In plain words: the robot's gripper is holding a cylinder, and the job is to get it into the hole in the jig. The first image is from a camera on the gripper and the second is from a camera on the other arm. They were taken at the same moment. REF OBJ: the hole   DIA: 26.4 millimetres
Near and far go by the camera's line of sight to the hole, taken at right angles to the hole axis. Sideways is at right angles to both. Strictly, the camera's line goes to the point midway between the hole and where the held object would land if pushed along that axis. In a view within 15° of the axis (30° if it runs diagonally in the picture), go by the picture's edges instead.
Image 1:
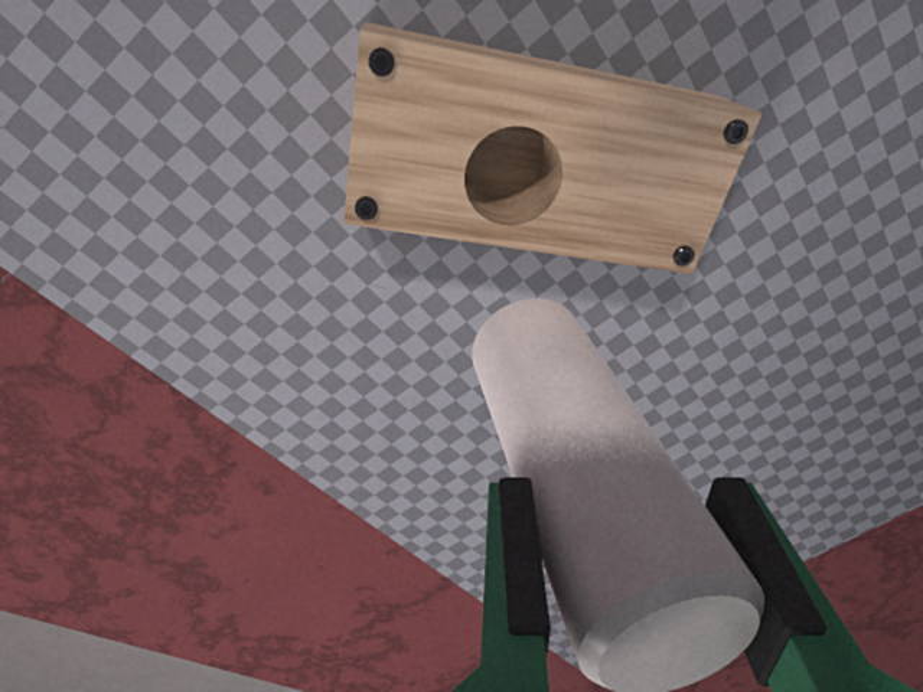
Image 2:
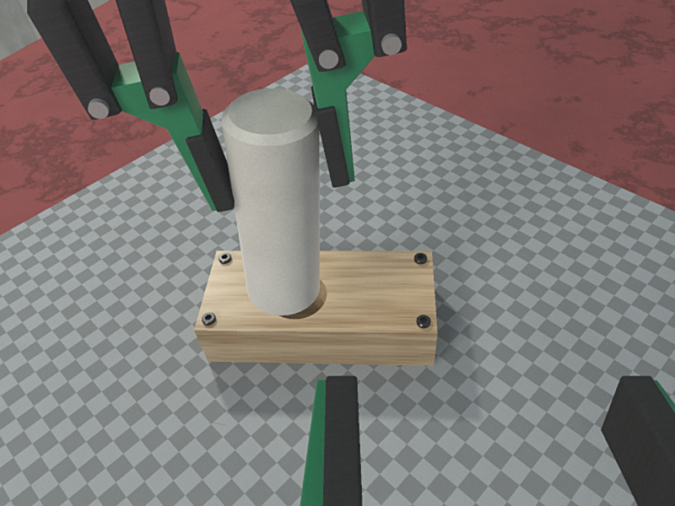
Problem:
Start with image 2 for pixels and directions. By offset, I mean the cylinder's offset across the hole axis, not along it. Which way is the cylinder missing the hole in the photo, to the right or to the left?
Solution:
It's missing it to the left.
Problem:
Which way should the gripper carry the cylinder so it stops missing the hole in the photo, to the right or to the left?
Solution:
It should carry it to the right.
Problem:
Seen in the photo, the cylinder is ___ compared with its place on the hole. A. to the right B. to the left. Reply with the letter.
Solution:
B
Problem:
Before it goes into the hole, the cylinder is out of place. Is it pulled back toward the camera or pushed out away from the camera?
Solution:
Pulled back
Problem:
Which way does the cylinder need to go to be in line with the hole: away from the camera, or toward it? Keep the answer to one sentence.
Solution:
It needs to go away from the camera.
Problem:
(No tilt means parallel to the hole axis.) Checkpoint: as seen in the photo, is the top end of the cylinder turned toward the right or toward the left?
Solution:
right
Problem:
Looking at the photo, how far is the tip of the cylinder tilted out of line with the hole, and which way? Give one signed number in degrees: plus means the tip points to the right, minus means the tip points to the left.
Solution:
-5°
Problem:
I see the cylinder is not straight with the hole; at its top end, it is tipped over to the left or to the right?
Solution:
It is tipped to the right.
